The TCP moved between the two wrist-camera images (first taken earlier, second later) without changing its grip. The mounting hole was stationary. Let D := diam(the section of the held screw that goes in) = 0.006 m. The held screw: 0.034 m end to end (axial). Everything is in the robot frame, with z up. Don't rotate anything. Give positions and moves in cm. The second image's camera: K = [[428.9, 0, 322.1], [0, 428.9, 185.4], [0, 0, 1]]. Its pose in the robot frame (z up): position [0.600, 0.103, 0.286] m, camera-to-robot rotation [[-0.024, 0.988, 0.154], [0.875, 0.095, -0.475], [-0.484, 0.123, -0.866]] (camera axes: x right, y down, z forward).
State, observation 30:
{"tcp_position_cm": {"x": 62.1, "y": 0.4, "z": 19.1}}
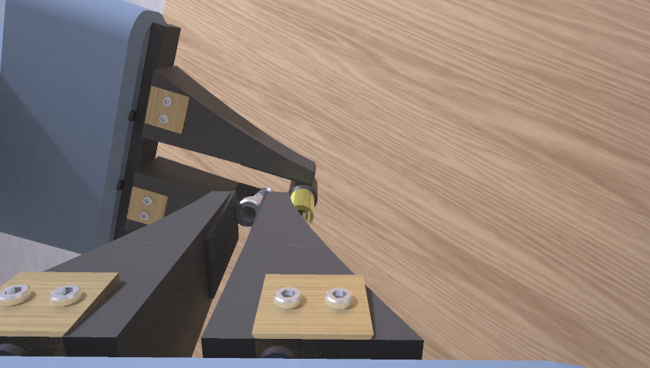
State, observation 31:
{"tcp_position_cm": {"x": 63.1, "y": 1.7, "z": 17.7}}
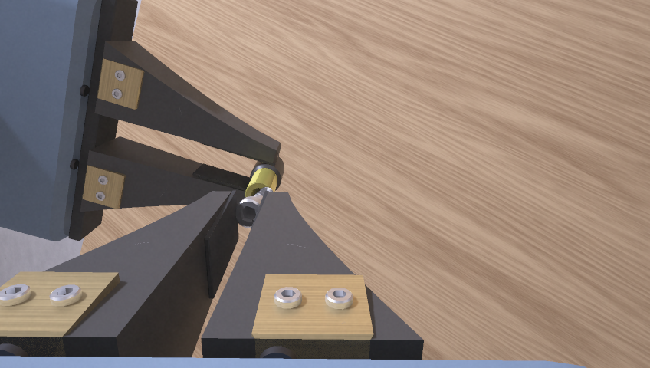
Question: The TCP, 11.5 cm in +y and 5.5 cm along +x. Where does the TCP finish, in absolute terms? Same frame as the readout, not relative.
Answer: {"x": 68.6, "y": 13.2, "z": 17.7}
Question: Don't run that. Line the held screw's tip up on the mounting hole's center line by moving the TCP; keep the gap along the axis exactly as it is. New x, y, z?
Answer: {"x": 63.6, "y": 1.3, "z": 17.9}
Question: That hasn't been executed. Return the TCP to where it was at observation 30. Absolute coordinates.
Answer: {"x": 62.1, "y": 0.4, "z": 19.1}
